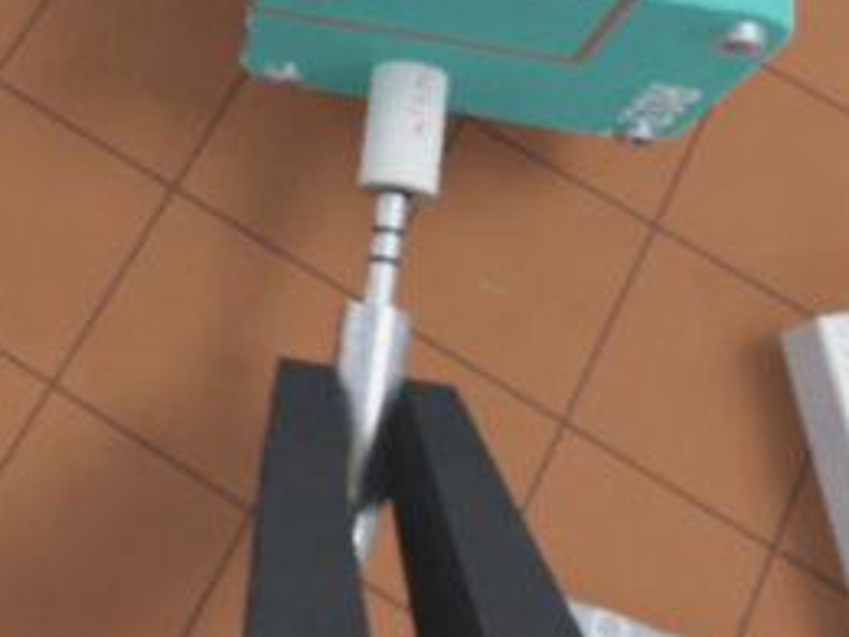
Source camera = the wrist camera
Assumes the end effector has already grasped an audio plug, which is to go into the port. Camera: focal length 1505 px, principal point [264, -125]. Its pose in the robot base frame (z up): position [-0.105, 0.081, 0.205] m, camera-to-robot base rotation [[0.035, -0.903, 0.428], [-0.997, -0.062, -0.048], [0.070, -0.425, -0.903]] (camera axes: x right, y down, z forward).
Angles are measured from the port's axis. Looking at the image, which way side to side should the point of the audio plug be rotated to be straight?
Left

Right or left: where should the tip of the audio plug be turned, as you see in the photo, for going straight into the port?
left

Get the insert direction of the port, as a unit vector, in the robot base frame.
[0.99, -0.11, 0.00]

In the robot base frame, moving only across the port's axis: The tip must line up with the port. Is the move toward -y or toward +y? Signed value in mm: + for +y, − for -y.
-0.5

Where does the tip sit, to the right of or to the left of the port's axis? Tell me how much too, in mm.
left, 0.5 mm

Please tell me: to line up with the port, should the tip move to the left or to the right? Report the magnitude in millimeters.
right, 0.5 mm

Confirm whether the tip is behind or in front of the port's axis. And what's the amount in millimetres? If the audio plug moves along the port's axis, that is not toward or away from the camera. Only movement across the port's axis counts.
in front, 0.1 mm

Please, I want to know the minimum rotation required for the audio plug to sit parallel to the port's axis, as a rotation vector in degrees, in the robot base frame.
[0, 0, 2]
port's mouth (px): [396, 193]
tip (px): [392, 194]
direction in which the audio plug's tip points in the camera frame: [0.18, -0.88, 0.43]
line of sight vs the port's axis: 76 degrees
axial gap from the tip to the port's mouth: 0.2 mm
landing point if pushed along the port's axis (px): [392, 192]
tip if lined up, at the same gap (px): [396, 195]
